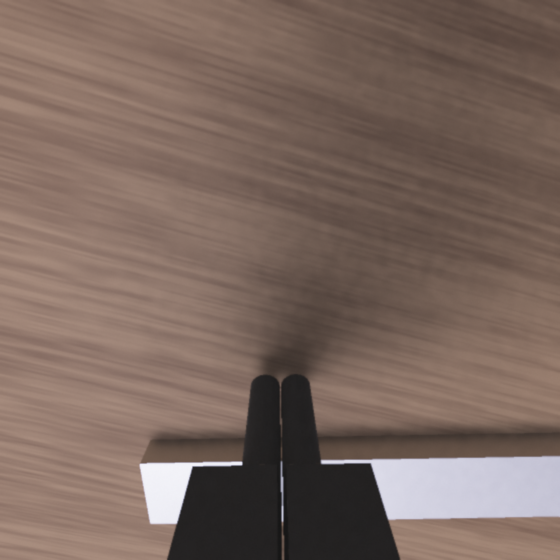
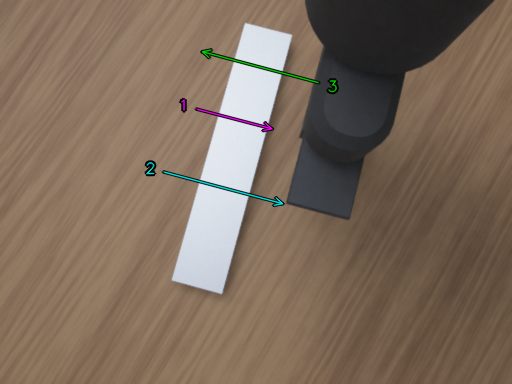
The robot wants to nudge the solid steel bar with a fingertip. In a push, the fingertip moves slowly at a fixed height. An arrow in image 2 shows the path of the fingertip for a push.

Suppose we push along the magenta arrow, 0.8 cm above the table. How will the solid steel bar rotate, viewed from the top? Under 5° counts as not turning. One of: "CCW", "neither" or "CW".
CW
